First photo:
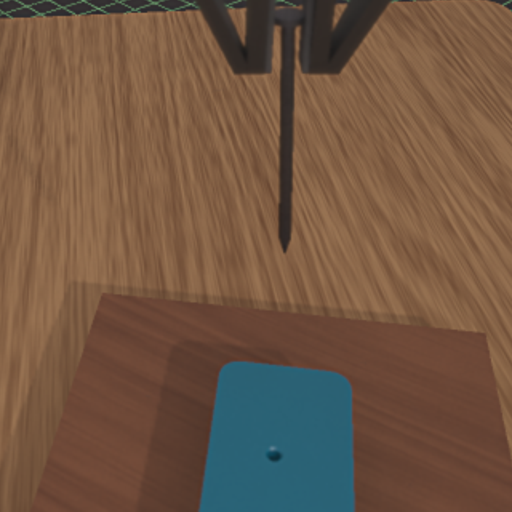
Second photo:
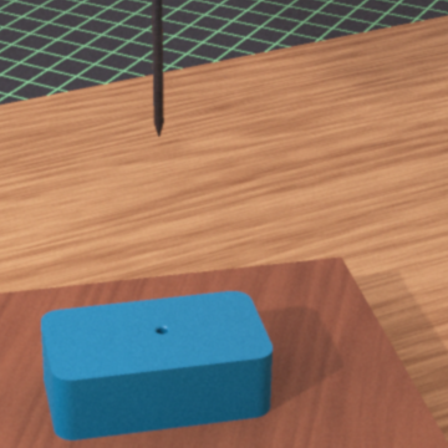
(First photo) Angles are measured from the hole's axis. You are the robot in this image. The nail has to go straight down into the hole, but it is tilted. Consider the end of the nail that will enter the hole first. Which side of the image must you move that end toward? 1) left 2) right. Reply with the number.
1
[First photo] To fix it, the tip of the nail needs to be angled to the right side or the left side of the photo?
It needs to be angled to the left side.
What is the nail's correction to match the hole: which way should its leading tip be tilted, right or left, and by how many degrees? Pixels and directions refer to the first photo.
Left, 2 degrees
